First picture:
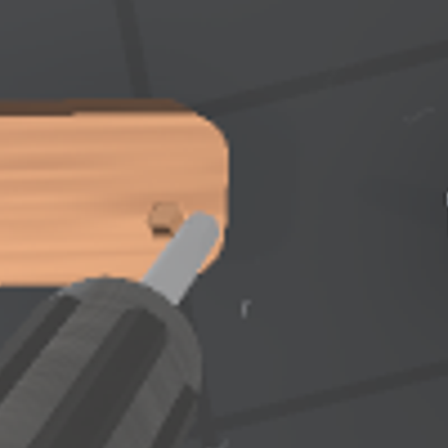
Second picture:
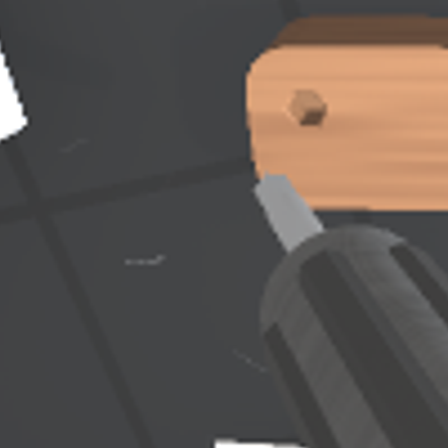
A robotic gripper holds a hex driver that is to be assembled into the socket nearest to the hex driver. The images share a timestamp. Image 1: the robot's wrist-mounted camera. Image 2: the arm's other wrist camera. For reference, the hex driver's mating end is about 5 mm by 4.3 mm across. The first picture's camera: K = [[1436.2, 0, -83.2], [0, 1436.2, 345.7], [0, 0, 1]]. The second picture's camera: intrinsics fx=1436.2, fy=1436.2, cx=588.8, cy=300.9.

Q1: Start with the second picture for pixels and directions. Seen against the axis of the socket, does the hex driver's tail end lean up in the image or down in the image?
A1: up
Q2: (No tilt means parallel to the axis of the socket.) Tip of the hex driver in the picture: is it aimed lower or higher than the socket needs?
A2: lower
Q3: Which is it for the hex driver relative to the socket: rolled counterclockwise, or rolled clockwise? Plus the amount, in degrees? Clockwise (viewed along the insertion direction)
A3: Can't tell exactly from this view: somewhere between 32° clockwise and 1° clockwise. I'd look again from closer, or from another side.
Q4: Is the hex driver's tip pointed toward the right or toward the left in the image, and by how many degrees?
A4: Toward the left, 25°
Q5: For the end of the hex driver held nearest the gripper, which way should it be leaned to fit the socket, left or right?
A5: left
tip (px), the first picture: (202, 228)
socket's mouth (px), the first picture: (167, 220)
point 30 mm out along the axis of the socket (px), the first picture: (222, 275)
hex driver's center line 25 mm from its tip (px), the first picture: (157, 295)
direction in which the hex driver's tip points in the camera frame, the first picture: [0.37, -0.38, 0.85]
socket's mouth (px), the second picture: (305, 109)
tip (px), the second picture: (273, 189)
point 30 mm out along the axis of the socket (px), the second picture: (247, 194)
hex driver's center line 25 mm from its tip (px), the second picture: (312, 250)
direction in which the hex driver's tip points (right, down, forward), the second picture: [-0.37, -0.35, 0.86]
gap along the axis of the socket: 20 mm
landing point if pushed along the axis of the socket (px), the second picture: (310, 133)
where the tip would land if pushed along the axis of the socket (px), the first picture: (167, 195)
